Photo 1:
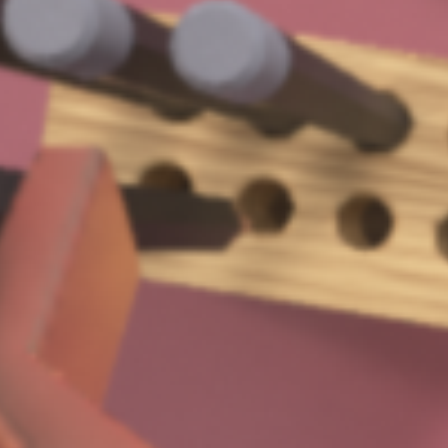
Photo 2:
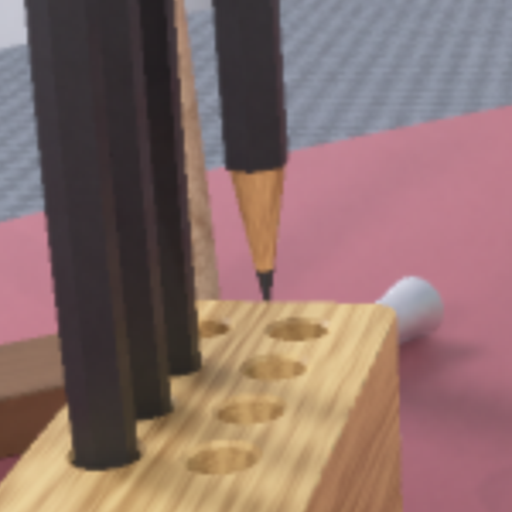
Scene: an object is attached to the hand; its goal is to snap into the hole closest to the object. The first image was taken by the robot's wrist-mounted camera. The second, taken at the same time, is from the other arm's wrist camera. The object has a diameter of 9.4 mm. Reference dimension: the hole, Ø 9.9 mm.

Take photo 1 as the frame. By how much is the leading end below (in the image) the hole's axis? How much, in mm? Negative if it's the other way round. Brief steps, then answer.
Leading end at [250, 226], hole at [264, 206]
Gap along the axis ≈ 16.1 mm
Pushed straight in, it lands at [275, 226]
Its miss has a component of 20.1 px down in the image
Scale that way ≈ 5.97 px/mm
Offset = 20.1 / 5.97 = 3.4 mm
Answer: 3.4
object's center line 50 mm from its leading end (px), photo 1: [138, 218]
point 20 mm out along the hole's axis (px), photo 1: [233, 204]
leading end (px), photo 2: [267, 301]
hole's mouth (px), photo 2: [250, 408]
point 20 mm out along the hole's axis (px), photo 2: [241, 280]
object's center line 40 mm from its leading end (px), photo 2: [247, 30]
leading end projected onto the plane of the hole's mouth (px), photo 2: [273, 403]
